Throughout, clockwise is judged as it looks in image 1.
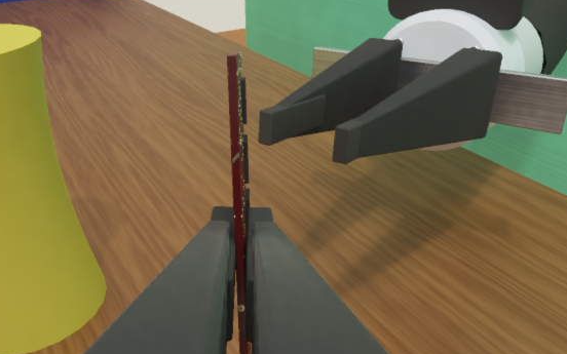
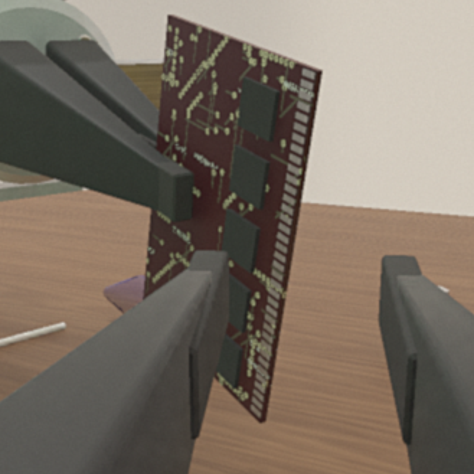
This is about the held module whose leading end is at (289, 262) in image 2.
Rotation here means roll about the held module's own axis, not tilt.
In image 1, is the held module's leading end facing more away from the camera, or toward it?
away
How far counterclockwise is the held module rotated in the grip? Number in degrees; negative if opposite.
3
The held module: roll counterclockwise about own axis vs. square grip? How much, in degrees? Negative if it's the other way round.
3
